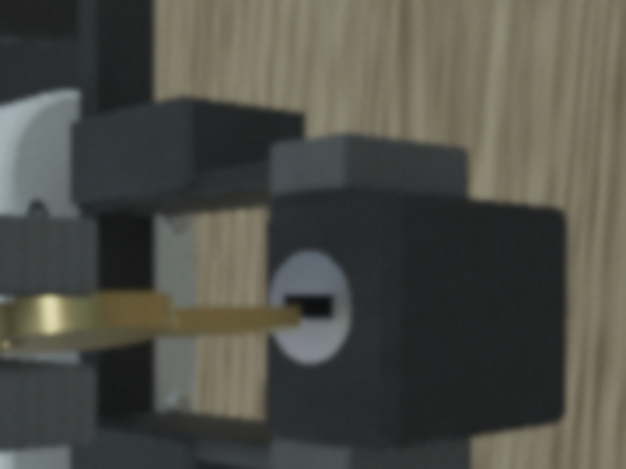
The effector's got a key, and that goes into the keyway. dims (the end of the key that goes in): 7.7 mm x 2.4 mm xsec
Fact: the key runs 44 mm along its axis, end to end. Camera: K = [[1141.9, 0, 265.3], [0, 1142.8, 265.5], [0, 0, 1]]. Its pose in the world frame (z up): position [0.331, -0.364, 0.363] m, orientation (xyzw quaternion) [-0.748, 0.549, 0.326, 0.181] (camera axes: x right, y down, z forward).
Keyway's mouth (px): (308, 306)
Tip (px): (293, 320)
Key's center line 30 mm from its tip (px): (89, 325)
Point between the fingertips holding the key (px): (26, 326)
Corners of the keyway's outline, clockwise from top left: (284, 293), (334, 294), (334, 320), (284, 318)
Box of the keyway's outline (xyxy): [284, 293, 334, 320]
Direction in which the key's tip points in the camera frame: [0.72, 0.02, 0.69]
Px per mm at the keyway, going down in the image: 8.1
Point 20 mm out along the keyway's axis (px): (186, 308)
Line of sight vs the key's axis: 44.6 deg

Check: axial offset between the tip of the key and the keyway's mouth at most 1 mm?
No
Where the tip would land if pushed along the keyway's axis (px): (309, 320)

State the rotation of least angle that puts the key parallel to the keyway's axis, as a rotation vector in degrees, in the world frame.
[1, 0, 0]

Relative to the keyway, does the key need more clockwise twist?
Yes.

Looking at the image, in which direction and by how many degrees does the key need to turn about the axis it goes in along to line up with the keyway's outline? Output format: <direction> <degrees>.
clockwise 10.2

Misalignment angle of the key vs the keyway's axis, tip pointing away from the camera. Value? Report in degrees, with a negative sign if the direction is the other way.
-1.2

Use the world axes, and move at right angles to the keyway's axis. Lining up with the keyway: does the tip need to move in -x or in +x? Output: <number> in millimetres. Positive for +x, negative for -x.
1

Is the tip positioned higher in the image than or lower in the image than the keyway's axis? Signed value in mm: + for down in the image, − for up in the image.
2

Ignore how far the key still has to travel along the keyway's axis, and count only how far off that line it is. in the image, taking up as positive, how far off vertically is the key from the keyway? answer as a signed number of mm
-2 mm

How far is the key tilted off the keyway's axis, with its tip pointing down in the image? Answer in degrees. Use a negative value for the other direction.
0.2

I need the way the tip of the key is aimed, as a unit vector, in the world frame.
[-0.09, -0.08, -0.99]
